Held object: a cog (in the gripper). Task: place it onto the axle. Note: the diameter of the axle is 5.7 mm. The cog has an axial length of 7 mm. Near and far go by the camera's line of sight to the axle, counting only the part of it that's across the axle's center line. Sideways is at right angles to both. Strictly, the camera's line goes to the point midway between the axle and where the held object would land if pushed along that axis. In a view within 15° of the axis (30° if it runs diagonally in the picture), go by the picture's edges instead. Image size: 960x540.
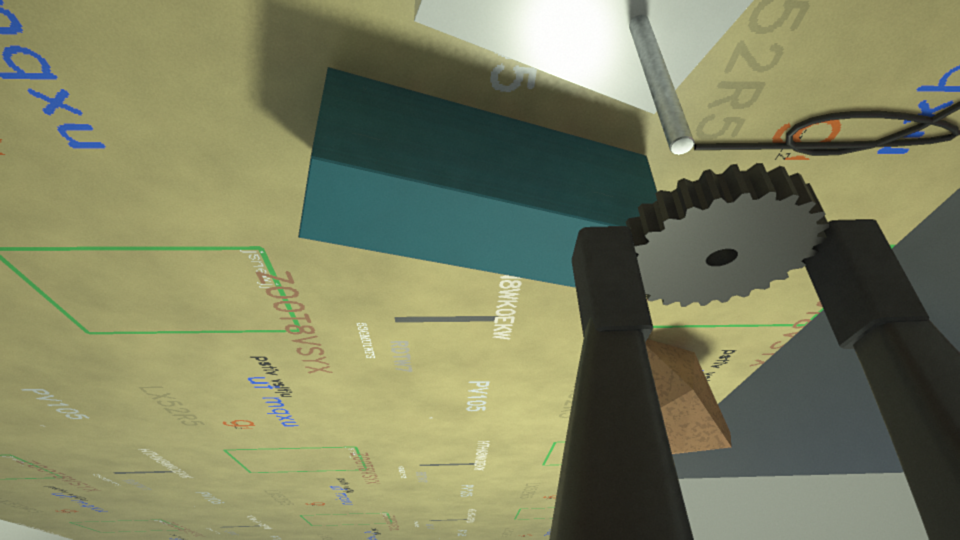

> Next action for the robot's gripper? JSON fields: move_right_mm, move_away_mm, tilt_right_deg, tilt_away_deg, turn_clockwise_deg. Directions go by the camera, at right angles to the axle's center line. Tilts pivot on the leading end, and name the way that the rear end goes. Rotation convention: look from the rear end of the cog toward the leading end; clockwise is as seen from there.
{"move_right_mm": 0.0, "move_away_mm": 0.1, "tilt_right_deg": 0, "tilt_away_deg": 0, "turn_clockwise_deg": 0}
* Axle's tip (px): (682, 146)
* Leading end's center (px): (712, 230)
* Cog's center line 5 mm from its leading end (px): (718, 249)
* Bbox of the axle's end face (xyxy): [669, 137, 694, 155]
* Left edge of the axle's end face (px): (670, 151)
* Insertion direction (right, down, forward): [-0.04, -0.83, 0.56]
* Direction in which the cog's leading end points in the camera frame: [-0.03, -0.83, 0.56]
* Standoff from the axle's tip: 25.4 mm
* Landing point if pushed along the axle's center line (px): (682, 146)
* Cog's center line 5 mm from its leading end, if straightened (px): (718, 249)
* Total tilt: 0°
